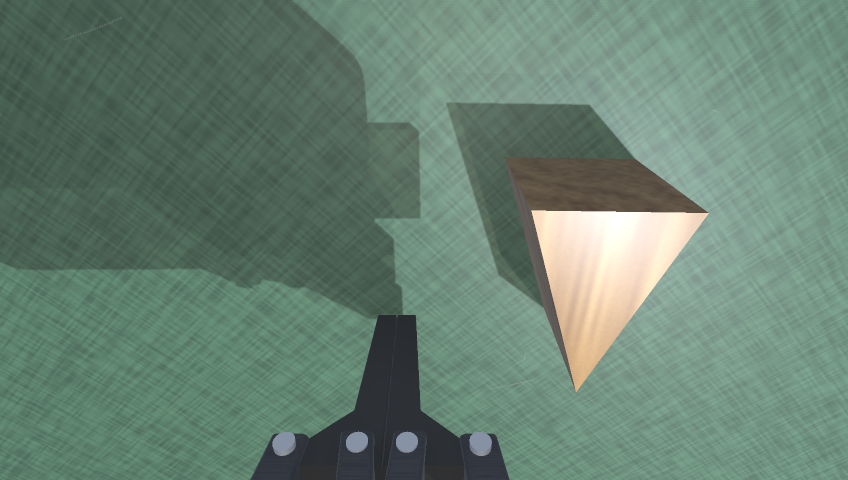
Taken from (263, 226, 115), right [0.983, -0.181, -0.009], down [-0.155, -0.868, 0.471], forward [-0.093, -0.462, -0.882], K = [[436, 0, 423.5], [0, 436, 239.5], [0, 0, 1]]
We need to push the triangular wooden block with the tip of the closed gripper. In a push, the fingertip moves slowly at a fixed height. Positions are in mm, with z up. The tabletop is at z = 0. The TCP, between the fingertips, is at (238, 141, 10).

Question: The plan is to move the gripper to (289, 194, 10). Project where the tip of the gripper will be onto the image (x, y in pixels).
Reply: (557, 133)

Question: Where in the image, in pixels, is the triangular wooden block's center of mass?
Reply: (578, 243)

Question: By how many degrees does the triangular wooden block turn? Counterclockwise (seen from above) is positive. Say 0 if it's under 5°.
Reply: -37
